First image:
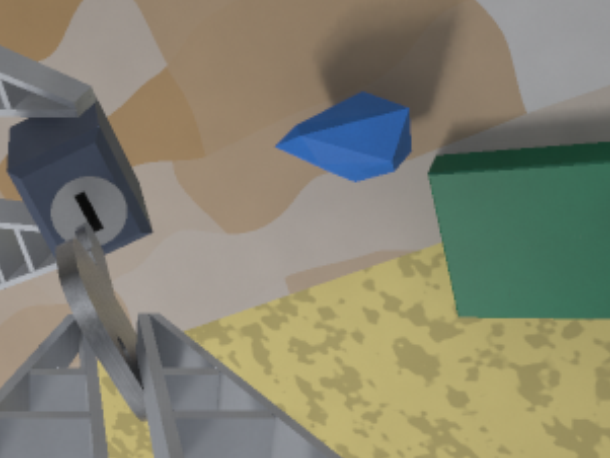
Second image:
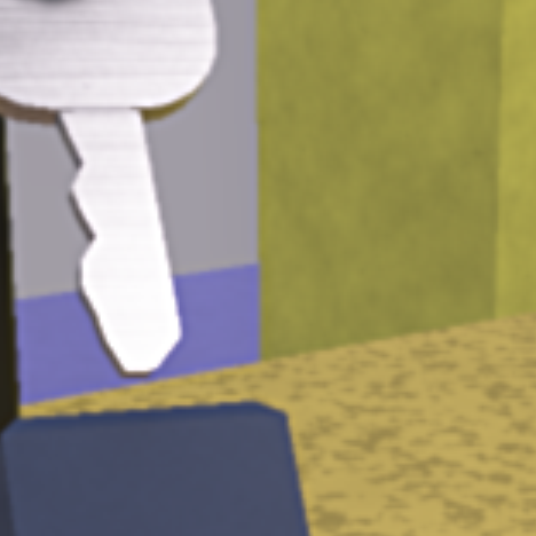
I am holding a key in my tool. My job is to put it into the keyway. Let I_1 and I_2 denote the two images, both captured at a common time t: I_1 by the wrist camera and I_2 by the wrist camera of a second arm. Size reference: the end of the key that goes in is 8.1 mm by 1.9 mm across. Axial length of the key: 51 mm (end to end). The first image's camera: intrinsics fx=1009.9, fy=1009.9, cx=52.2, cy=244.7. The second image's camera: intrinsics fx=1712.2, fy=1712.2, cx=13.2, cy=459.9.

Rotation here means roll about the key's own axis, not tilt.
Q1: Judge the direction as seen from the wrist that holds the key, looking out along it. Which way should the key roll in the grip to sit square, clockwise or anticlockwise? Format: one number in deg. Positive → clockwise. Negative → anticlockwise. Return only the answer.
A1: 30
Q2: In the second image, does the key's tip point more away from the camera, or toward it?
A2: Toward
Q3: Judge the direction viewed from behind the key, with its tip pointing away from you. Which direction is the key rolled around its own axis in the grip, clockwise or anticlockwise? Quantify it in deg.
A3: Anticlockwise, 30°
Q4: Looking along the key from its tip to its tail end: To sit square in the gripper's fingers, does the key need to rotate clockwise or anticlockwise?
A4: Anticlockwise
